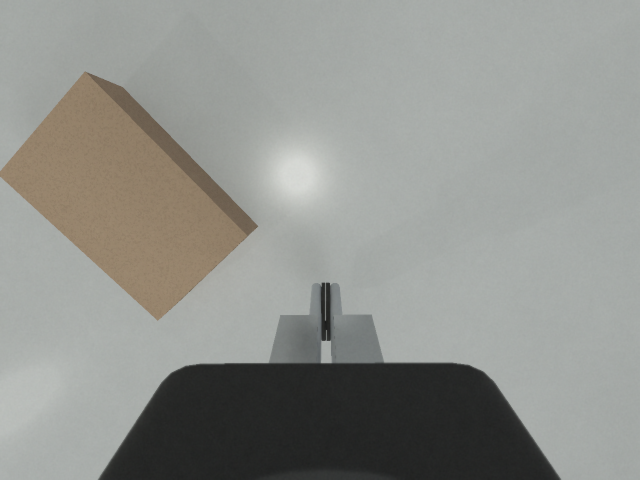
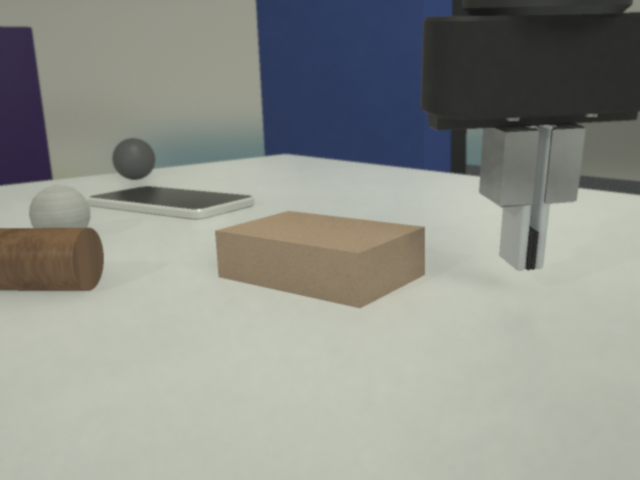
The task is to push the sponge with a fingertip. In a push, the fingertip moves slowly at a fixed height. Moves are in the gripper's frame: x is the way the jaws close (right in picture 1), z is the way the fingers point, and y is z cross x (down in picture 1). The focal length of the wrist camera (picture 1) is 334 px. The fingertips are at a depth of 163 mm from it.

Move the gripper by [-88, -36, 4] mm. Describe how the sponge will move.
It slides, and turns clockwise by about 10° (seen from above).
